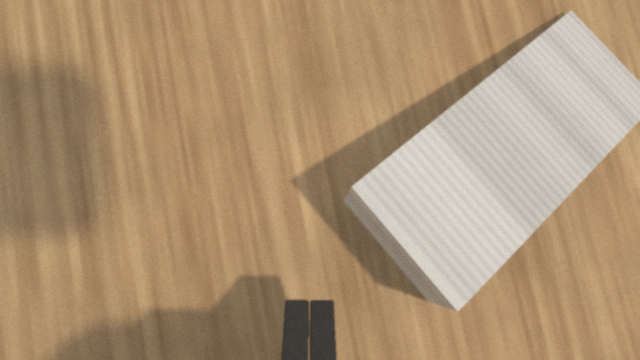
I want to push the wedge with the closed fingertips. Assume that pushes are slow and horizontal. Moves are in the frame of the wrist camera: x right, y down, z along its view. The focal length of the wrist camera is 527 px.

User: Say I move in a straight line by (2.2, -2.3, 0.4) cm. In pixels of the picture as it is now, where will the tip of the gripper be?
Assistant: (402, 221)

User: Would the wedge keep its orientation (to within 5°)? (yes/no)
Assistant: yes
